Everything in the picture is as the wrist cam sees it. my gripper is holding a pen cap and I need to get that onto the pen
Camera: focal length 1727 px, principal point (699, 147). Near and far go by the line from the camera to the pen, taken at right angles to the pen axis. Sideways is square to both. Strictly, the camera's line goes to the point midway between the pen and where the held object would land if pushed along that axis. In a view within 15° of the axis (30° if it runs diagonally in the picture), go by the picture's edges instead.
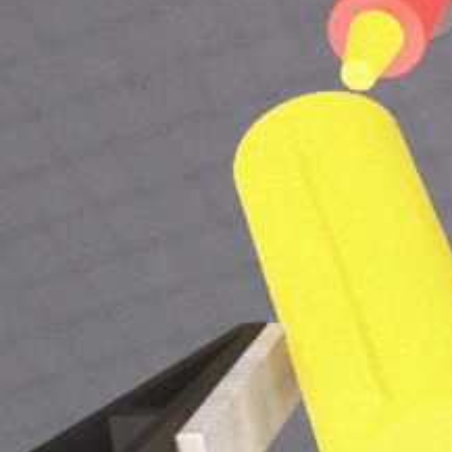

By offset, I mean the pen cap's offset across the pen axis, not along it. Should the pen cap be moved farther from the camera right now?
Yes

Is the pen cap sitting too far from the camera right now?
No

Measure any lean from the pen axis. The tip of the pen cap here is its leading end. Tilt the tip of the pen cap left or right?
Right
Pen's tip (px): (358, 75)
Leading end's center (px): (318, 156)
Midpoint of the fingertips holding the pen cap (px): (413, 356)
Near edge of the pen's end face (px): (364, 62)
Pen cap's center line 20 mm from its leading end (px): (363, 278)
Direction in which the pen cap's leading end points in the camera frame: [-0.38, -0.63, 0.68]
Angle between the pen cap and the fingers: 37°
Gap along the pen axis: 22 mm
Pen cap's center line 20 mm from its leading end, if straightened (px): (271, 260)
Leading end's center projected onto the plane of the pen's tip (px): (362, 60)
